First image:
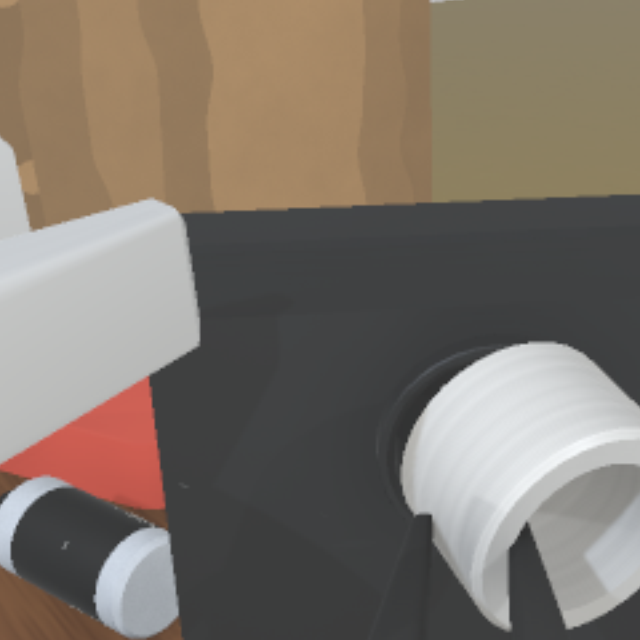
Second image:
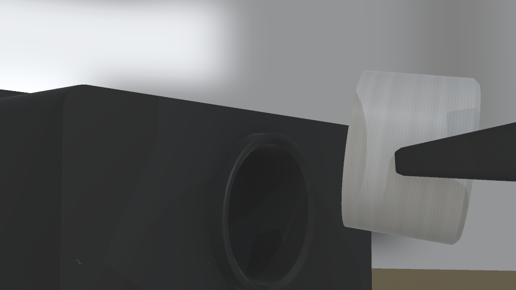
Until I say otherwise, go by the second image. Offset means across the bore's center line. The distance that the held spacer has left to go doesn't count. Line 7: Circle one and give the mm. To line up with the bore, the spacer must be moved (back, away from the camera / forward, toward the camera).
Back, away from the camera, 3 mm
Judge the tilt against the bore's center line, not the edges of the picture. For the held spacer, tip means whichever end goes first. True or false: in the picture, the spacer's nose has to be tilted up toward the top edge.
False
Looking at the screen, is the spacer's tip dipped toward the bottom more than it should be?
No
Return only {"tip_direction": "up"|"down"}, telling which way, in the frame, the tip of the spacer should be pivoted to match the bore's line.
{"tip_direction": "down"}
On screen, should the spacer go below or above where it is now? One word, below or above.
below
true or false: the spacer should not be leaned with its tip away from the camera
false
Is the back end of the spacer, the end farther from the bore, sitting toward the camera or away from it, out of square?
Away from it
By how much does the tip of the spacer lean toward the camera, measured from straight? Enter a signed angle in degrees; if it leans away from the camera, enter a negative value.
19°
